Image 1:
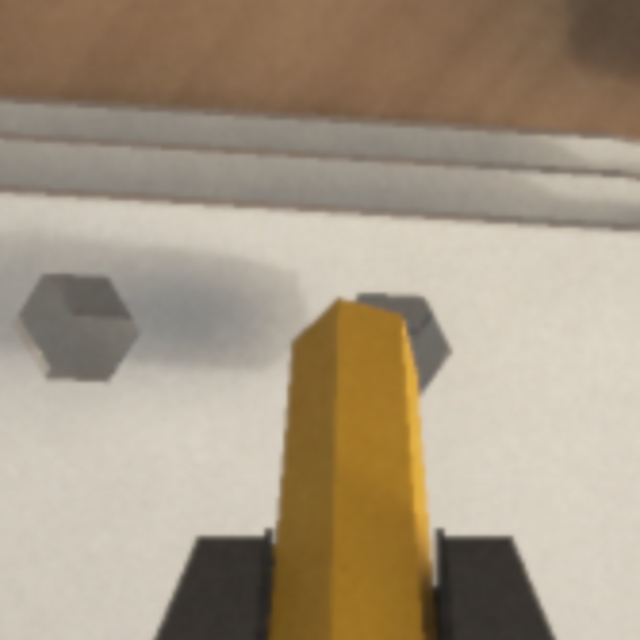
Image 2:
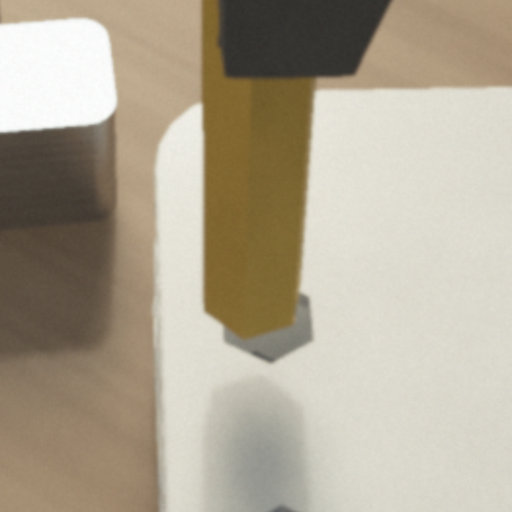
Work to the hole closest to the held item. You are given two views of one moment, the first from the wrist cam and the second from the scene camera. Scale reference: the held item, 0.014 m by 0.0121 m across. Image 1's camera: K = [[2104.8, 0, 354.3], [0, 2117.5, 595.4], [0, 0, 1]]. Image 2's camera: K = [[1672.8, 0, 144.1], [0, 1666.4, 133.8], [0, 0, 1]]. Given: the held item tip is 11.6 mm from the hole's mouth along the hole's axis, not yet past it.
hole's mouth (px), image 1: [388, 347]
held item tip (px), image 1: [354, 358]
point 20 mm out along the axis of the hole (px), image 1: [384, 415]
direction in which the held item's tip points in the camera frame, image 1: [0.00, -0.43, 0.90]
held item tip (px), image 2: [252, 296]
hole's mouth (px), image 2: [267, 319]
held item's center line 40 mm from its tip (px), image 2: [259, 101]
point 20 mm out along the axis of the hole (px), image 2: [276, 238]
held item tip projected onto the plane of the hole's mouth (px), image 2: [248, 341]
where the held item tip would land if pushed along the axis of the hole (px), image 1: [358, 321]

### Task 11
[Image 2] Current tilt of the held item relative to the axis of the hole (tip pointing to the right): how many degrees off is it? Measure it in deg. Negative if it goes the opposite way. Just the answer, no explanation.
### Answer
2

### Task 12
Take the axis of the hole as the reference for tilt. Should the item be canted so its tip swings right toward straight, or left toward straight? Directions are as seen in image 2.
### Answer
Left

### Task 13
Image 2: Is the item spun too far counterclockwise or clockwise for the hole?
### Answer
Clockwise

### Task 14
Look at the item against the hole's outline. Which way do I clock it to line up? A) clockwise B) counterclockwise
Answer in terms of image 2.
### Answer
B

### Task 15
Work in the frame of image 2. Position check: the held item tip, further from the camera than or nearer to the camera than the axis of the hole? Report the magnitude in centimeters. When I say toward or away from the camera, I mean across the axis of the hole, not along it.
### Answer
nearer, 0.40 cm

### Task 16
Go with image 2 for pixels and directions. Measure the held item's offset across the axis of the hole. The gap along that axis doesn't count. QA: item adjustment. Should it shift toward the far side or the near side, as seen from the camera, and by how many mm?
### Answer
Far side, 4.0 mm

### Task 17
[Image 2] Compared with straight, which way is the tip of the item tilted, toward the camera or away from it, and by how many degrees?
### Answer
Toward the camera, 2°

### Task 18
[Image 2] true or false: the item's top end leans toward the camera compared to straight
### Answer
false
